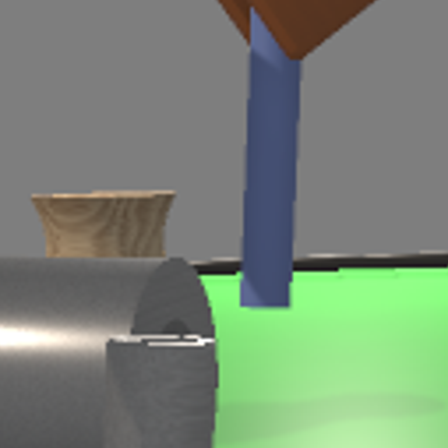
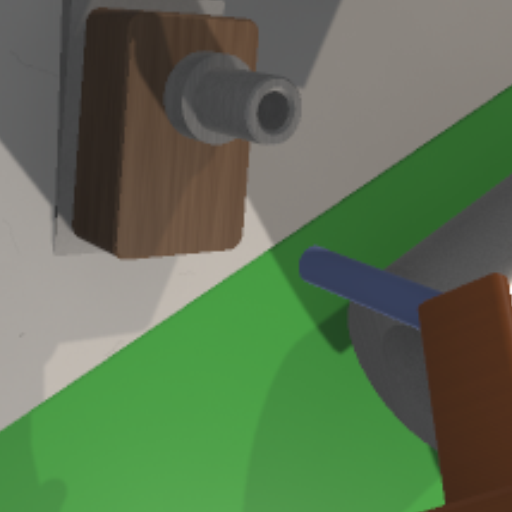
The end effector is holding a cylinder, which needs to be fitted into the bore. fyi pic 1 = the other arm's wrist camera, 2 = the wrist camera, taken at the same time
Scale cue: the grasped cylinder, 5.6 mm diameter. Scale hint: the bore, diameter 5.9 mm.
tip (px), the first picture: (265, 307)
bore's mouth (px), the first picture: (162, 339)
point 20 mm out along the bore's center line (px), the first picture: (168, 125)
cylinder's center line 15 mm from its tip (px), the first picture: (270, 170)
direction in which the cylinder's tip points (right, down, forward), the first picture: [-0.03, 0.99, 0.13]
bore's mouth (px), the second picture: (276, 111)
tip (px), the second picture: (312, 264)
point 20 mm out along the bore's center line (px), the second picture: (369, 131)
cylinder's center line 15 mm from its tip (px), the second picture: (382, 291)
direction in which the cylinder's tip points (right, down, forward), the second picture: [-0.57, -0.10, 0.82]
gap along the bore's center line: 2.2 mm
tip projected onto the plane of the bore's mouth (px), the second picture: (303, 260)
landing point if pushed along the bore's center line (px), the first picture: (264, 326)

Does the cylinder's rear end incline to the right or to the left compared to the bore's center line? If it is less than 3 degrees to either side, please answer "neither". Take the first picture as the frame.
neither

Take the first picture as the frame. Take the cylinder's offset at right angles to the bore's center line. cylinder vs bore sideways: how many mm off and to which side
10.4 mm, right

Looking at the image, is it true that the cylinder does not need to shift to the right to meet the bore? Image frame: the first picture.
Yes

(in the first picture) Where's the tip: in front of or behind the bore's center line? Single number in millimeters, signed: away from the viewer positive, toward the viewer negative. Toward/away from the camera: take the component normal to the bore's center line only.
22.0

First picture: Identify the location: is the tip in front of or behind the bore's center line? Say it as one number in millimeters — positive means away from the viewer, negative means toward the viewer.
22.0
